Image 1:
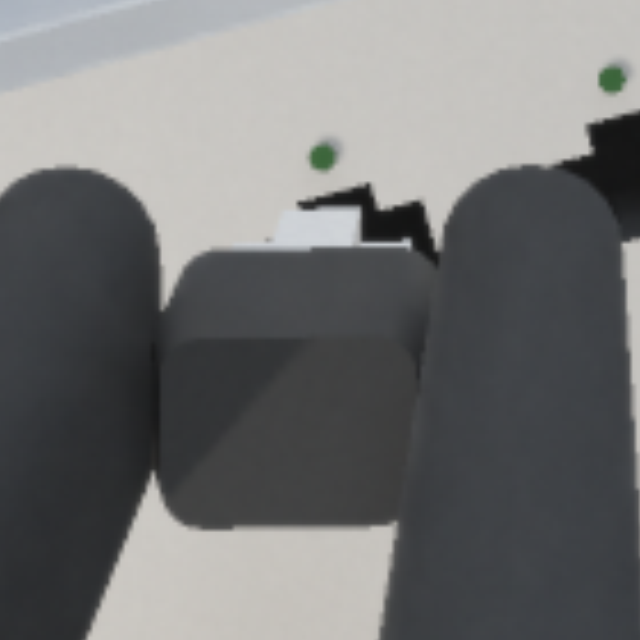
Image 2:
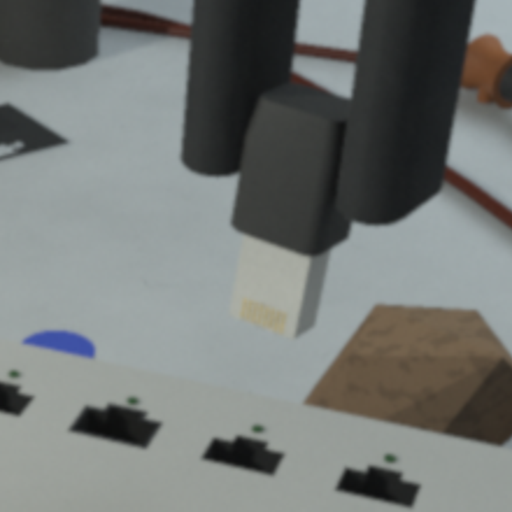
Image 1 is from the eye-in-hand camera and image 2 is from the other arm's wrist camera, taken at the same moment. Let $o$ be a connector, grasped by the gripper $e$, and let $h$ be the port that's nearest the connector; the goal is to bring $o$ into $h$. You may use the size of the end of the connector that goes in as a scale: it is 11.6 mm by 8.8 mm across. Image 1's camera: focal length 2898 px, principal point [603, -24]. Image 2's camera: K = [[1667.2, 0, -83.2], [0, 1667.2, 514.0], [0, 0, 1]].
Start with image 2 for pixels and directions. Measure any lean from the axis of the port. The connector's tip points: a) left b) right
a

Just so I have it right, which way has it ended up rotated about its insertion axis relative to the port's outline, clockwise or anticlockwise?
Clockwise

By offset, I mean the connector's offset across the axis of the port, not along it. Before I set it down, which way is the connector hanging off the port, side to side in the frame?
Right

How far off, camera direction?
4.6 mm too far from the camera.

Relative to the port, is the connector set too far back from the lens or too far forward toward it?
Too far back from the lens, 4.6 mm.

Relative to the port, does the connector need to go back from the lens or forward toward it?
Forward toward the lens, 4.6 mm.

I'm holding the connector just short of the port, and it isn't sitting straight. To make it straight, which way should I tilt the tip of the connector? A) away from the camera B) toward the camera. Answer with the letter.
A

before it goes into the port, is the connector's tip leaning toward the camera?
yes

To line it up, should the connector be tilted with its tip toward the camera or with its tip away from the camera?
Tilt it 3° with its tip away from the camera.
